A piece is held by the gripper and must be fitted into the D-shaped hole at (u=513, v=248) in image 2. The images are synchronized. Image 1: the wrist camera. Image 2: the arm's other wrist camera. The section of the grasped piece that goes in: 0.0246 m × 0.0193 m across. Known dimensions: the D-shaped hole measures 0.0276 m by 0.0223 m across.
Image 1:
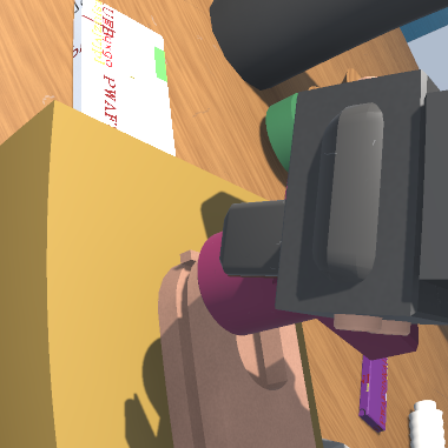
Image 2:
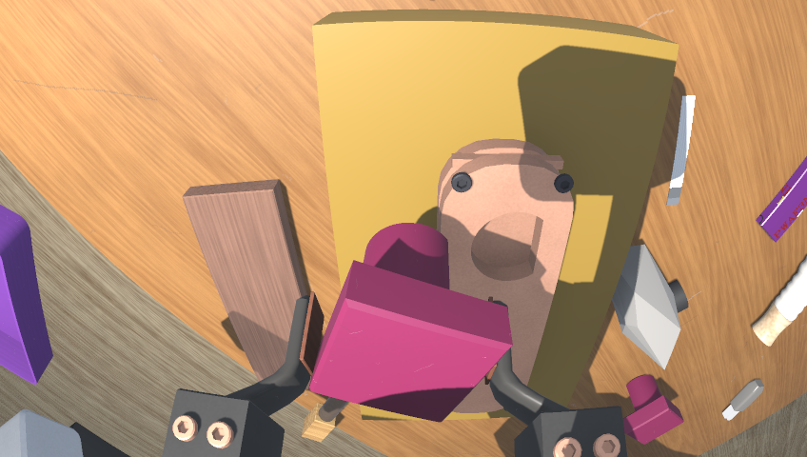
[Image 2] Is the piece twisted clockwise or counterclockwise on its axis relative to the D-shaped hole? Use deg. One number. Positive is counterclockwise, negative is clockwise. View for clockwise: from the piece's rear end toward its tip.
-21.5
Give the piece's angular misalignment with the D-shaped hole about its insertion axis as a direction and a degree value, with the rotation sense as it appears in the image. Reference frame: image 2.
clockwise 21.5 deg
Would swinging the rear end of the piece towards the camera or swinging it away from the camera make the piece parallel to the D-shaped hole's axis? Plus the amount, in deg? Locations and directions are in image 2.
2.0 degrees towards
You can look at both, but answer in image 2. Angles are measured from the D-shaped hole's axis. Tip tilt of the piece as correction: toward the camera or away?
As correction, the tip should be tilted 2.0° away from the camera.
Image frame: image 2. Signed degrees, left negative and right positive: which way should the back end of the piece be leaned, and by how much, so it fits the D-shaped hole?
+2.9°
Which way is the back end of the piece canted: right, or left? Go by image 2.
It's canted left.
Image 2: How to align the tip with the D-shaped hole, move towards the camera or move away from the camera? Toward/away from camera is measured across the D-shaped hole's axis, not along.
away
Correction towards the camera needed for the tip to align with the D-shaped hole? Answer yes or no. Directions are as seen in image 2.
no
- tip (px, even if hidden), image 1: [230, 284]
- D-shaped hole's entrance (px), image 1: [265, 344]
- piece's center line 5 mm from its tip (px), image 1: [247, 279]
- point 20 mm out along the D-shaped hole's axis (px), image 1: [324, 328]
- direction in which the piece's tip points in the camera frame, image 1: [-0.84, 0.29, 0.46]
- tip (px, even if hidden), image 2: [409, 256]
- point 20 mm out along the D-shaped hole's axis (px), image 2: [525, 290]
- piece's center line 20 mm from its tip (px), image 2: [406, 309]
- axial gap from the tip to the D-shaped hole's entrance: 15.2 mm
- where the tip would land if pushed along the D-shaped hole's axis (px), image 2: [409, 225]
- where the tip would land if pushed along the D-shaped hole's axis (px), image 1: [183, 300]
